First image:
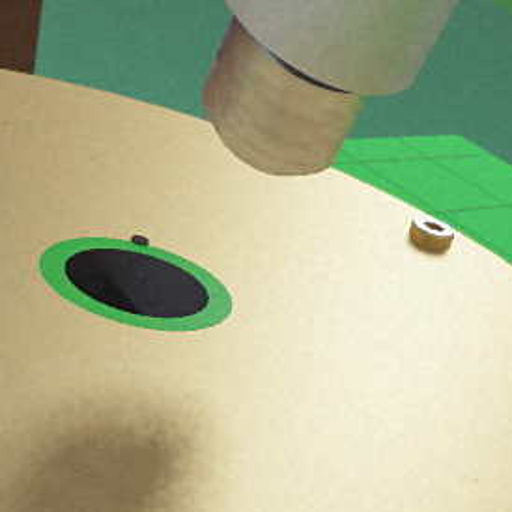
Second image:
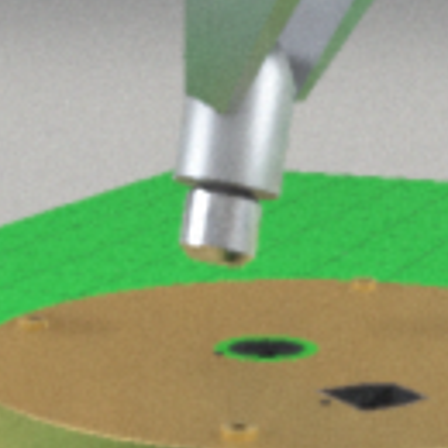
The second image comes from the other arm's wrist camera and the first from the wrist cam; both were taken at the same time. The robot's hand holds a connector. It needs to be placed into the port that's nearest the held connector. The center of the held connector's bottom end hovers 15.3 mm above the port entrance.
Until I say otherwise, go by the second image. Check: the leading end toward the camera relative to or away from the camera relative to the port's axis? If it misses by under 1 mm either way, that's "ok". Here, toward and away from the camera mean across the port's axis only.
Away
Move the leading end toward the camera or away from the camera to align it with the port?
Toward
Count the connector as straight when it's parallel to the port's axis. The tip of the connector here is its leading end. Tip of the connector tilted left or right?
Left
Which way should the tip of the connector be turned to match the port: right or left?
Right
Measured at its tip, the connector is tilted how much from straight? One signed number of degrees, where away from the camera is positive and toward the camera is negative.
-16°
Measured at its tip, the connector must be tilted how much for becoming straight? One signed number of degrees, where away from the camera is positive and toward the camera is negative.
+16°
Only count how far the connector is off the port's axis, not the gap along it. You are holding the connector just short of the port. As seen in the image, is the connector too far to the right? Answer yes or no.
No
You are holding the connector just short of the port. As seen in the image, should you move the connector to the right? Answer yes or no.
Yes
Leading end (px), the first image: (261, 140)
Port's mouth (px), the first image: (137, 282)
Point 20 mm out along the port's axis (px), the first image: (174, 85)
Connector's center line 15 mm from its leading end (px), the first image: (324, 7)
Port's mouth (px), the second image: (266, 348)
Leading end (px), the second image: (215, 262)
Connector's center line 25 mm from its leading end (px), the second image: (235, 129)
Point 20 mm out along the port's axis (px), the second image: (266, 243)
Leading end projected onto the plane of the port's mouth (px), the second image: (216, 340)
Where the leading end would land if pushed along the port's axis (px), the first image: (228, 280)
